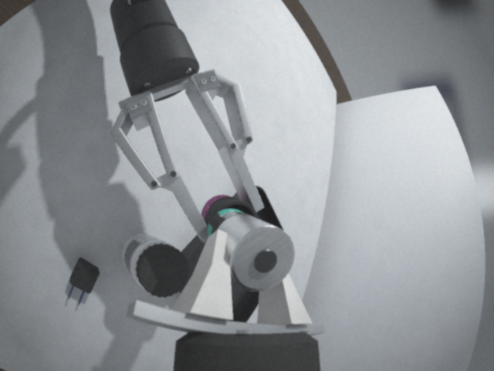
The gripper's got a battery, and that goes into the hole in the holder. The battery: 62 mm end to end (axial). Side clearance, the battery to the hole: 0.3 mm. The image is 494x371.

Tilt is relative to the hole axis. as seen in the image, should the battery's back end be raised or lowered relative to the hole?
it should be lowered.
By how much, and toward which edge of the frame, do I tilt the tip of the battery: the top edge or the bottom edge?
4° toward the top edge
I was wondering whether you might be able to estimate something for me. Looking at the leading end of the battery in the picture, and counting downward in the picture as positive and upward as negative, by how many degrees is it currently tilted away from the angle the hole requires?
+4°
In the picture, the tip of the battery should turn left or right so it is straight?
left
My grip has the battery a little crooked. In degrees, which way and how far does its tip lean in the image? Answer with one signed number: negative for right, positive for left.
-6°
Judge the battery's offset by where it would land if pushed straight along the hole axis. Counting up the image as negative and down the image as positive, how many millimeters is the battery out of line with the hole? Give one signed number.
+1.8 mm
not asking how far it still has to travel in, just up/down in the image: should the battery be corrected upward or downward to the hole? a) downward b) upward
b
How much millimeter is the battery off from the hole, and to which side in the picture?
7.1 mm to the left
